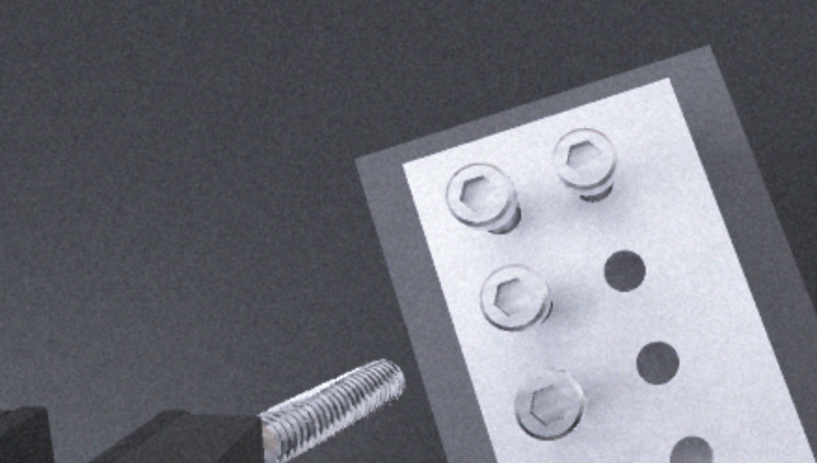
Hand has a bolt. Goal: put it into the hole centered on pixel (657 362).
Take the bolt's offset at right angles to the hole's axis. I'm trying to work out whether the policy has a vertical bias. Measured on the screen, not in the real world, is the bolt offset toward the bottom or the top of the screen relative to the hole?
Bottom

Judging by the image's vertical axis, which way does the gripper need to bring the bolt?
Up

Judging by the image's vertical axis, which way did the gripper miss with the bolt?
Down

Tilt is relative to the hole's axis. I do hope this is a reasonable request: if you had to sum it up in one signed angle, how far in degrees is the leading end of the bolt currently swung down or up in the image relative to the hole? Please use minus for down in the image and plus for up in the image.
+16.0°

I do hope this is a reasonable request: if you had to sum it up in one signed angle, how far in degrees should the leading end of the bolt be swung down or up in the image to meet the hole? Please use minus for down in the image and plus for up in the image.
-16.0°

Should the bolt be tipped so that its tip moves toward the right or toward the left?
Its tip should move toward the left.

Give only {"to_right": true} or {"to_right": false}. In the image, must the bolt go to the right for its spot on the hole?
{"to_right": true}
